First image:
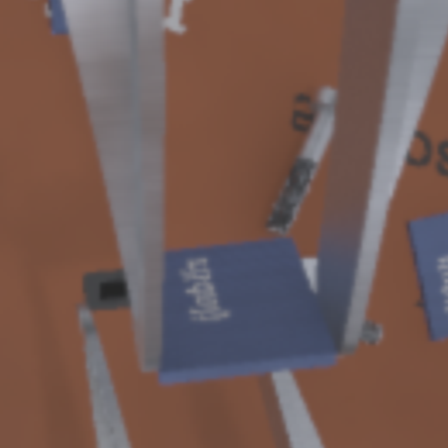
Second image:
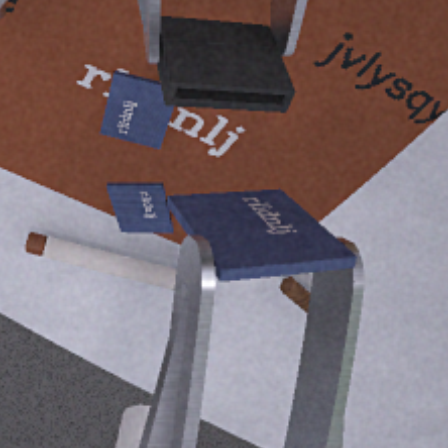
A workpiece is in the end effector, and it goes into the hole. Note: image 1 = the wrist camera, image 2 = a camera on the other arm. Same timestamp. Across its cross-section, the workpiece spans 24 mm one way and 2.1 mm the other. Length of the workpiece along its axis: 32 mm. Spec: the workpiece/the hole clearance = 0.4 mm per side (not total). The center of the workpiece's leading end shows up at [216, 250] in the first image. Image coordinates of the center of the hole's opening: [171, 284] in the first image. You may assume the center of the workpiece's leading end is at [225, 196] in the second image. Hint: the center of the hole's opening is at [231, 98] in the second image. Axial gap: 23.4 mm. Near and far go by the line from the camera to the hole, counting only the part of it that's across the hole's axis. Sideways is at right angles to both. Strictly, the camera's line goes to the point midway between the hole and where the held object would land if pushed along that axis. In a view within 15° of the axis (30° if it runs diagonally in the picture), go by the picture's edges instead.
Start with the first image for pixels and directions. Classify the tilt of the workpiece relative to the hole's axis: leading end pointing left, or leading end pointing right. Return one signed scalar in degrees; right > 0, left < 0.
-1
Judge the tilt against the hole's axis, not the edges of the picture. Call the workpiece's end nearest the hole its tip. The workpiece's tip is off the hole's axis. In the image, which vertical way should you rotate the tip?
Down
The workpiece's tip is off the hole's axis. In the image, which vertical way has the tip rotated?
Up
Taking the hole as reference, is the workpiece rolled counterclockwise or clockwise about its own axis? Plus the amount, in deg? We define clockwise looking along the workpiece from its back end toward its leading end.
3° counterclockwise
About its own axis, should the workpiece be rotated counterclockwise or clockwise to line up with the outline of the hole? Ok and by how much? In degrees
3° clockwise
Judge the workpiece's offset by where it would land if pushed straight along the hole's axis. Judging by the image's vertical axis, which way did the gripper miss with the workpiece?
Up
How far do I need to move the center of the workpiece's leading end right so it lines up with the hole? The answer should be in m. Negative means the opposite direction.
-0.004
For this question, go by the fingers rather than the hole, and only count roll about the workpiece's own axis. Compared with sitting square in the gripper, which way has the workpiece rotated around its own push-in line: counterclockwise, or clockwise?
It has rotated counterclockwise, by 4 degrees.
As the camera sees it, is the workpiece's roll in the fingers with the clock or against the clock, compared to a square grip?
against the clock
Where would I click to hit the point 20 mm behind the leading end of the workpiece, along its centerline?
[235, 320]
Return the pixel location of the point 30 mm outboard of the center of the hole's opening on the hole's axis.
[194, 283]
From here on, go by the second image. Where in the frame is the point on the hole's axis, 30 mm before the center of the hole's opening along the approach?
[261, 209]
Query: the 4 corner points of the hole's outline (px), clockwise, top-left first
[177, 89], [285, 96], [281, 106], [174, 99]
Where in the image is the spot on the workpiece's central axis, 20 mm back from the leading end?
[263, 238]
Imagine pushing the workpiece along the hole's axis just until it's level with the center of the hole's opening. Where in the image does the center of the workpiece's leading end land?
[204, 112]
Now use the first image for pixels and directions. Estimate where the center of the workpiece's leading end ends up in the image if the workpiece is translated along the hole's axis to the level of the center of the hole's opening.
[195, 255]
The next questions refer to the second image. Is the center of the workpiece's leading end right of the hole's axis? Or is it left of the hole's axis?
left
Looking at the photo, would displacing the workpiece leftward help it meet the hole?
No
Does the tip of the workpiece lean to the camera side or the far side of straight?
It leans to the far side, by 28°.
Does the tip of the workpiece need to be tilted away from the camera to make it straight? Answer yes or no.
no
